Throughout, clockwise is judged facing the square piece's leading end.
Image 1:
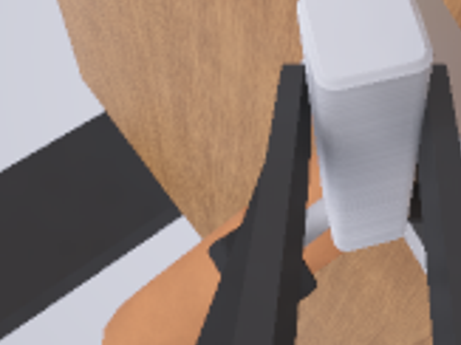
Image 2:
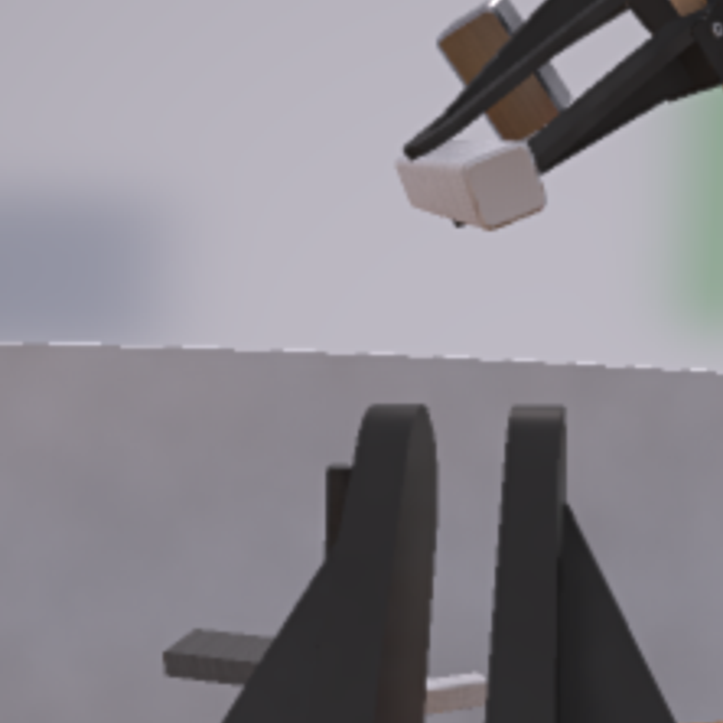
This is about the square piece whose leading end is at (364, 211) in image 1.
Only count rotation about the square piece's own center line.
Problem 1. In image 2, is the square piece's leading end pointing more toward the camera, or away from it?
Toward

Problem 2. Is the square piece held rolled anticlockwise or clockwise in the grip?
Clockwise
